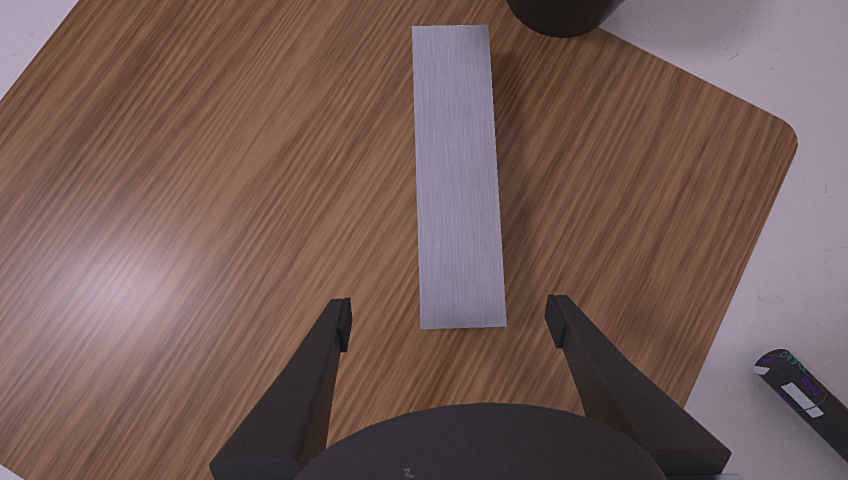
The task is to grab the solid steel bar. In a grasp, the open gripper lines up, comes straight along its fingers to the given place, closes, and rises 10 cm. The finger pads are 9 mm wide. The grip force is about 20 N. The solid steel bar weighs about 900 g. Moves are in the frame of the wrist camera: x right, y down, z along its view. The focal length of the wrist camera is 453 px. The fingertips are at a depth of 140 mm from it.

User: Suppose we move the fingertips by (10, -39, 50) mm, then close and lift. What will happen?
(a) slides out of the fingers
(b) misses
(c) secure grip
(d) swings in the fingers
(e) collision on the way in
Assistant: b

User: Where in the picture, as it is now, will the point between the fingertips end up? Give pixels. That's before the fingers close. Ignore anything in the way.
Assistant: (466, 197)

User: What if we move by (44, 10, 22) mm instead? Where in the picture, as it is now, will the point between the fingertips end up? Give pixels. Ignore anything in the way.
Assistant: (569, 324)

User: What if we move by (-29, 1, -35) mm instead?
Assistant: (331, 332)

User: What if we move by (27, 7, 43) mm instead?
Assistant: (509, 307)
